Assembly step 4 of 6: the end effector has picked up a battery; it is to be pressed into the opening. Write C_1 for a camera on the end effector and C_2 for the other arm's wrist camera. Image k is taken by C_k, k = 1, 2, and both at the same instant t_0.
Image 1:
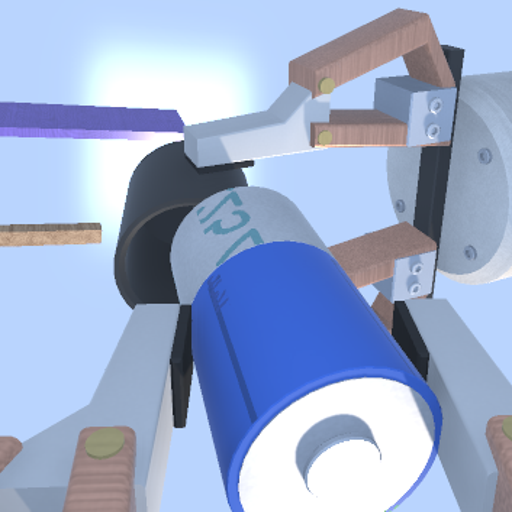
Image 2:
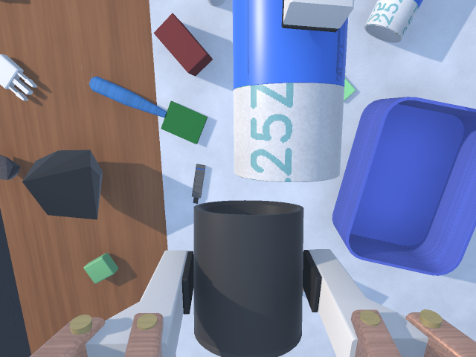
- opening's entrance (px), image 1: (191, 267)
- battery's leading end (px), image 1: (241, 250)
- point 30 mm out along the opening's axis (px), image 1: (194, 341)
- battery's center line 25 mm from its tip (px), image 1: (271, 313)
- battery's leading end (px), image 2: (285, 173)
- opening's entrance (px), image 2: (248, 206)
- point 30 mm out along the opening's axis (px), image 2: (248, 122)
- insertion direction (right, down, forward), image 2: [0.00, 1.00, 0.04]
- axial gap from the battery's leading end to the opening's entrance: 0.012 m
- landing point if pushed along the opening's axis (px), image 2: (285, 211)
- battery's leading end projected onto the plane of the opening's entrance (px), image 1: (236, 226)
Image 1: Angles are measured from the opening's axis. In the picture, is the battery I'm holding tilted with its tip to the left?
Yes
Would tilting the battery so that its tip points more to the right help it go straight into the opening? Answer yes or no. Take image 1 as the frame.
yes
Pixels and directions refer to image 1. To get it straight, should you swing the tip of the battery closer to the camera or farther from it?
farther
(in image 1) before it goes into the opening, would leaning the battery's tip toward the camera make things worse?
yes
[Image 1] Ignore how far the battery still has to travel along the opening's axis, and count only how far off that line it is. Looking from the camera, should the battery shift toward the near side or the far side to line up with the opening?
Far side
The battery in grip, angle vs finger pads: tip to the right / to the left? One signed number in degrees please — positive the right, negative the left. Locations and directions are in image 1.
-14
